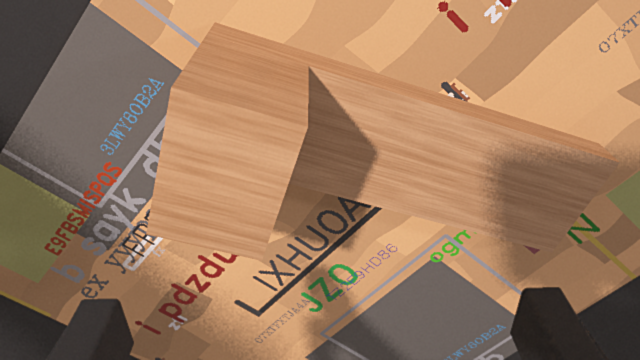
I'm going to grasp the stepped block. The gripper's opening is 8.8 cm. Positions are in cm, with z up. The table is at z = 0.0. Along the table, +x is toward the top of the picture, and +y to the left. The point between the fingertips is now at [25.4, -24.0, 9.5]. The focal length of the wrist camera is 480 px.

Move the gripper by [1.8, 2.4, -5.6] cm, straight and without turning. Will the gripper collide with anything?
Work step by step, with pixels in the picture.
Path of the gripper's tip: [321, 316] to [239, 137]
Height above the table: 9.5 cm to 3.9 cm
Nothing is in the way.
Answer: No
